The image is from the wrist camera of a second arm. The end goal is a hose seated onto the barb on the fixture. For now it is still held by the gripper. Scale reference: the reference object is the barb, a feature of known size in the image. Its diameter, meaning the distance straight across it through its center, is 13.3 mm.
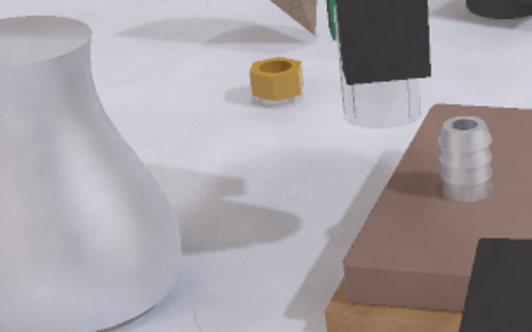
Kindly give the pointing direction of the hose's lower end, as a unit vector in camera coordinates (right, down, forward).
[0.01, 0.89, 0.45]
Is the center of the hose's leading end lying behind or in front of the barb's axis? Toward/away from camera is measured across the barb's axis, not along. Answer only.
Behind
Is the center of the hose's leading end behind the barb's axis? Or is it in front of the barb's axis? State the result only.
Behind
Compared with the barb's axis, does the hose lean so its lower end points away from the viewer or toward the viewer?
Toward
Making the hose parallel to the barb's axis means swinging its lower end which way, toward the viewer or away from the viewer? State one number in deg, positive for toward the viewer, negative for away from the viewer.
-6
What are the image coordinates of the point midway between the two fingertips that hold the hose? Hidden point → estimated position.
(377, 50)
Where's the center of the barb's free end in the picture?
(464, 124)
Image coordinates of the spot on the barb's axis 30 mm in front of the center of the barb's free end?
(459, 4)
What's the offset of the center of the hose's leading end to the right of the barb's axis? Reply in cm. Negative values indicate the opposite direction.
-1.99
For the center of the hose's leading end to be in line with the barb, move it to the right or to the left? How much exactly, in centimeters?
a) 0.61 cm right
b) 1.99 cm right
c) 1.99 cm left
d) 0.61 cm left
b
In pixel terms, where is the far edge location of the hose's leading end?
(383, 105)
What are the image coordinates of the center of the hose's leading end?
(382, 116)
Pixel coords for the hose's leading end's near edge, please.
(382, 128)
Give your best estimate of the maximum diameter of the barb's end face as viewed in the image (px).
42 px
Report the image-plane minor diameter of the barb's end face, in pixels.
17 px
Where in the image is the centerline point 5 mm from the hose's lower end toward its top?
(381, 96)
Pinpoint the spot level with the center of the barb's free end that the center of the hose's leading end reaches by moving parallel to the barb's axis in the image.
(383, 121)
